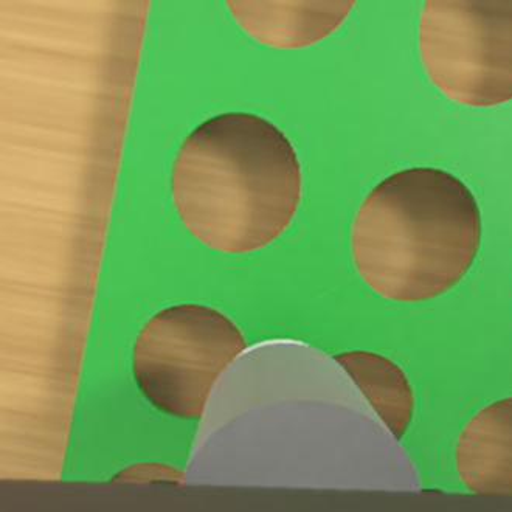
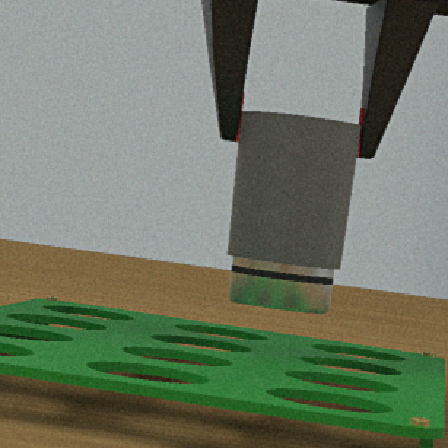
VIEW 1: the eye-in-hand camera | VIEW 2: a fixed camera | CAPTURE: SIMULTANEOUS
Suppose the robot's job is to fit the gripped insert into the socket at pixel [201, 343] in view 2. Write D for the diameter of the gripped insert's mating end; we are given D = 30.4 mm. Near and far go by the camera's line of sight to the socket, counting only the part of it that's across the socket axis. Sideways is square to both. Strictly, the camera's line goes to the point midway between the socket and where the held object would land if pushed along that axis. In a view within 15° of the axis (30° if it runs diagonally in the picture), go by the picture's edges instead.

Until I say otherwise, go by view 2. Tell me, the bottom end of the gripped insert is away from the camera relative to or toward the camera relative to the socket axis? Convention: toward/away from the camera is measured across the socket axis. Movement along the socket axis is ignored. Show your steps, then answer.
View 2: leading end at (278, 306), socket at (201, 343)
View 1: leading end at (279, 401), socket at (354, 408)
Let g be the gap along the axis, d the offset away from view 2's camera, and s the offset to the right in view 2
s ≈ 21.3 mm
In view 2 it looks 13.7 mm out along the axis: 1.0 g + 0.1 d = 13.7
In view 1 it looks -10.0 mm out along the axis: 0.34 g + 0.72 d - 0.6 s = -10.0
Solving: g = 14.0 mm, d = -2.7 mm
Final answer: Toward

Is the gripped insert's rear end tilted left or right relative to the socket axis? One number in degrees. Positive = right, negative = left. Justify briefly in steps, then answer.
Leading end at (278, 306)
50 mm back along its center line: (298, 139)
If it were straight, that would be at (299, 139)
The difference has a component of 1.1 px left
At about 3.36 px/mm, that's 1.1 / 3.36 = 0.3 mm
Its rear end leans asin(0.3 / 50) = 0° that way
Final answer: 0

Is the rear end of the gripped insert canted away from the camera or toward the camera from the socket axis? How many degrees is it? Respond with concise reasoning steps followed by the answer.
If it were straight, the gripped insert would be seen about 86° from end-on
It's seen about 87° from end-on
Its rear end leans 87 - 86 = 1° away from the camera, so its leading end points toward the camera
Final answer: 1° away

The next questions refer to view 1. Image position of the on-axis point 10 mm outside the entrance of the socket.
(361, 420)

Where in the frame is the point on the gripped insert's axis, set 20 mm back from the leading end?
(284, 430)

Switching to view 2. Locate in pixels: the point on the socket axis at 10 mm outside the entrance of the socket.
(205, 309)

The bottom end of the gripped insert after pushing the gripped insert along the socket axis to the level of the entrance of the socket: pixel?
(272, 354)

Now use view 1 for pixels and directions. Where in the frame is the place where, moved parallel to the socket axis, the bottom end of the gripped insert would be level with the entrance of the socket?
(276, 385)

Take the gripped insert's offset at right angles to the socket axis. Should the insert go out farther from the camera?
Yes
